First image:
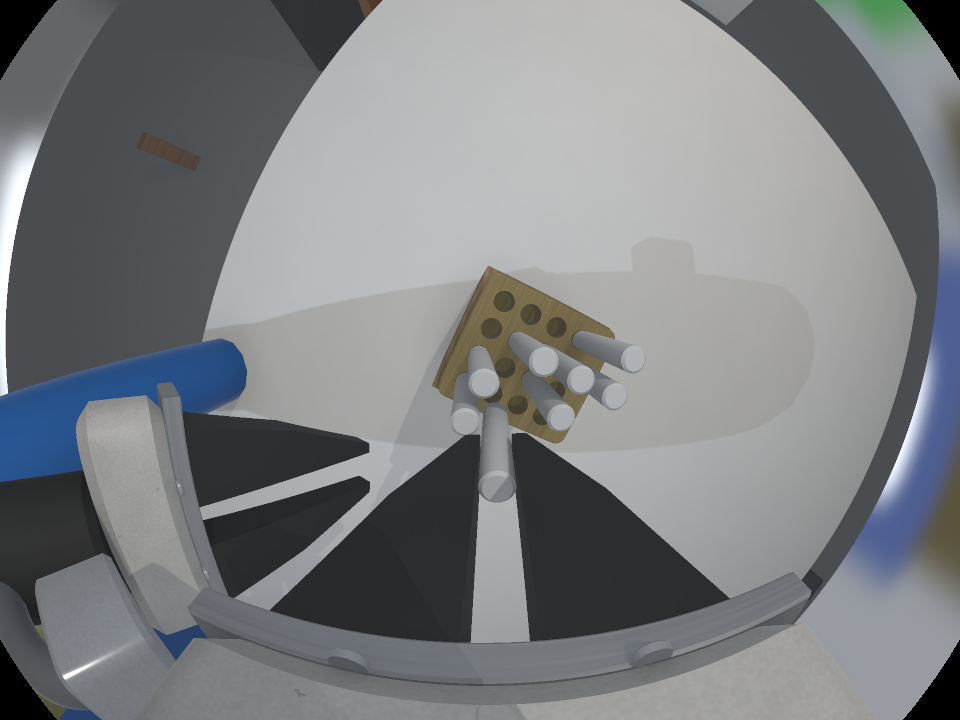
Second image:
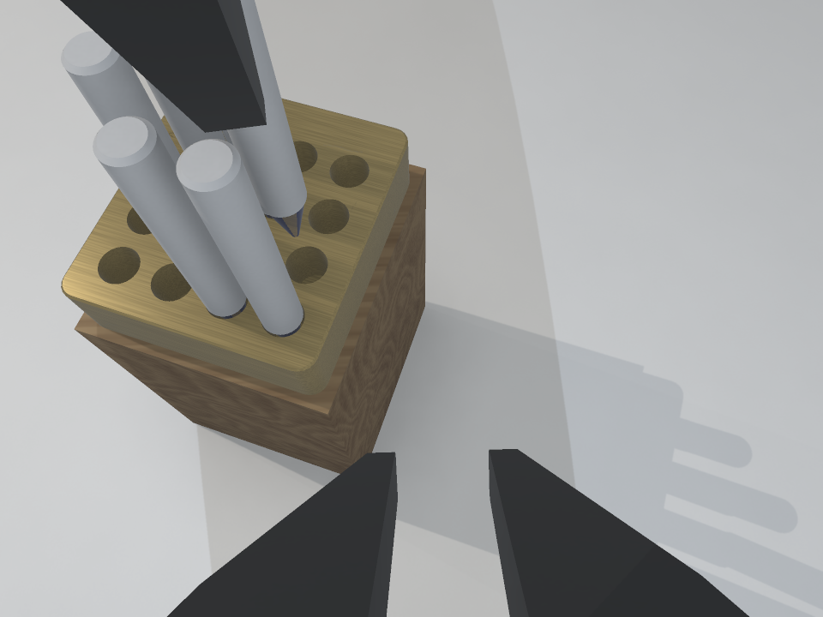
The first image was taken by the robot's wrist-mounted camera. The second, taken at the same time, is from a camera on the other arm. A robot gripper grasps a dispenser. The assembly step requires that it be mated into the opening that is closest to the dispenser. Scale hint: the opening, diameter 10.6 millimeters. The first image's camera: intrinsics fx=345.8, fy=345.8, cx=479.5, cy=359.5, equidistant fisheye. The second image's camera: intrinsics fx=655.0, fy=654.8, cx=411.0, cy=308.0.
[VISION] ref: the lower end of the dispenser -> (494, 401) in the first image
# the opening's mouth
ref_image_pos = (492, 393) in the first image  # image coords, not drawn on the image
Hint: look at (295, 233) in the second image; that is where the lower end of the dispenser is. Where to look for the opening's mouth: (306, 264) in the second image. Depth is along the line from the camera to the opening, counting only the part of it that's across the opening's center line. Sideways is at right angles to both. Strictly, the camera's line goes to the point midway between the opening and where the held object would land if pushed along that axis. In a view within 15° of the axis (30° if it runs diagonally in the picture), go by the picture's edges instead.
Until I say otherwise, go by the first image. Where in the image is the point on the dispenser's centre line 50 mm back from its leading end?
(496, 446)
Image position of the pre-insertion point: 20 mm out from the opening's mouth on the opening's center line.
(495, 405)
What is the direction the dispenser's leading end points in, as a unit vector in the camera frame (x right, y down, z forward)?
[0.03, -0.18, 0.98]
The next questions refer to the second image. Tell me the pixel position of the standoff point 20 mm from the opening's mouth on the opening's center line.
(291, 222)
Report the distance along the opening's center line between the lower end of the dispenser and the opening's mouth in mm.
14.9 mm
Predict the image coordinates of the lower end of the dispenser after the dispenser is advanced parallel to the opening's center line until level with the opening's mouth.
(305, 264)
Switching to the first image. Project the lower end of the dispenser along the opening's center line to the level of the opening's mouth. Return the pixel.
(492, 393)
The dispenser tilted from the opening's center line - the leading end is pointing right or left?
Right
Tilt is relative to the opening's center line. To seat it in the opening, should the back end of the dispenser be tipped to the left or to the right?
right
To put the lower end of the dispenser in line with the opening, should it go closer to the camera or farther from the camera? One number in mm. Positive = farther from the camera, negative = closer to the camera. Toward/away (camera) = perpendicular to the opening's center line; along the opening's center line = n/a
0.1
